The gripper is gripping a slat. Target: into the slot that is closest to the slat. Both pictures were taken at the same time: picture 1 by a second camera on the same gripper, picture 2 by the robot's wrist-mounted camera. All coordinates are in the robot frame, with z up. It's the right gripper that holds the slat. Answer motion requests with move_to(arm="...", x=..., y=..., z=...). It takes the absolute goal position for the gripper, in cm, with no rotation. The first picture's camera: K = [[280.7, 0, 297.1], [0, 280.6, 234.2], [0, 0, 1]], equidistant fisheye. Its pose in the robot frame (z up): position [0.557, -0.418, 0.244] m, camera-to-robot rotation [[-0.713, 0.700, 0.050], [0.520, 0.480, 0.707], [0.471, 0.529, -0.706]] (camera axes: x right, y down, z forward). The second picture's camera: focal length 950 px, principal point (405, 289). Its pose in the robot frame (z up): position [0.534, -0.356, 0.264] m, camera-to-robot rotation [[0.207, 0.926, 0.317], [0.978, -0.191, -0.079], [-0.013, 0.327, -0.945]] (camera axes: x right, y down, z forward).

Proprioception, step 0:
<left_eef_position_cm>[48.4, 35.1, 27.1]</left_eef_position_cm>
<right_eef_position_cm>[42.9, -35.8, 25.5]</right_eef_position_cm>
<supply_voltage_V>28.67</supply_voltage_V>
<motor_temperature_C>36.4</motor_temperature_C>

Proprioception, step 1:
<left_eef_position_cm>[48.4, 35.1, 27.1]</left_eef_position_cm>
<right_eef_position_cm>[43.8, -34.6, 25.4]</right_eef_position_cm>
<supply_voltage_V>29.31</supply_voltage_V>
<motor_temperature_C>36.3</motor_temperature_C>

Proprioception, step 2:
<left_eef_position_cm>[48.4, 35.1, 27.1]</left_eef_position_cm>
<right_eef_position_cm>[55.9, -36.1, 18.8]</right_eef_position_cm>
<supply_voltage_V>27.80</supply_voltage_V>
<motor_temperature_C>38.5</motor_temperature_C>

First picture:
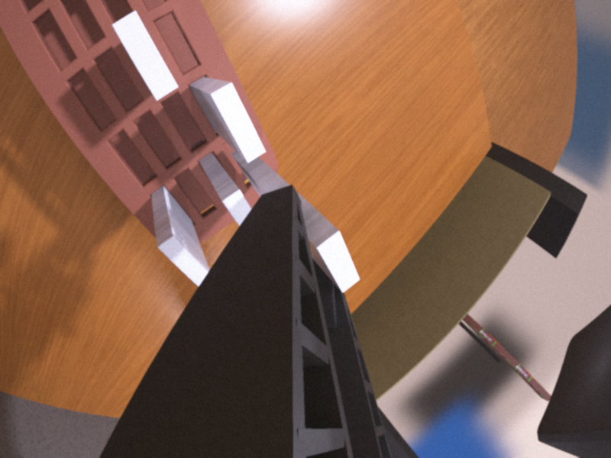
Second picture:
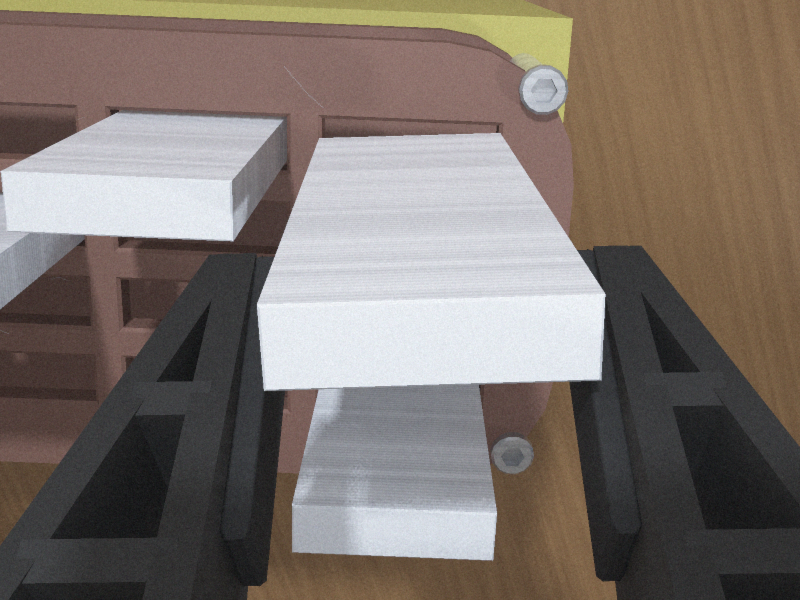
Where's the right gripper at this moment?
[55.9, -36.1, 18.8]
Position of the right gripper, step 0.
[42.9, -35.8, 25.5]
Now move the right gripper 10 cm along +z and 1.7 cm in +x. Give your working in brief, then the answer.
Now at [55.9, -36.1, 18.8]
Move by [1.7, 0.0, 10.0]
x: 55.9 + 1.7 = 57.6
y: -36.1 + 0.0 = -36.1
z: 18.8 + 10.0 = 28.8
Answer: move_to(arm="right", x=57.6, y=-36.1, z=28.8)
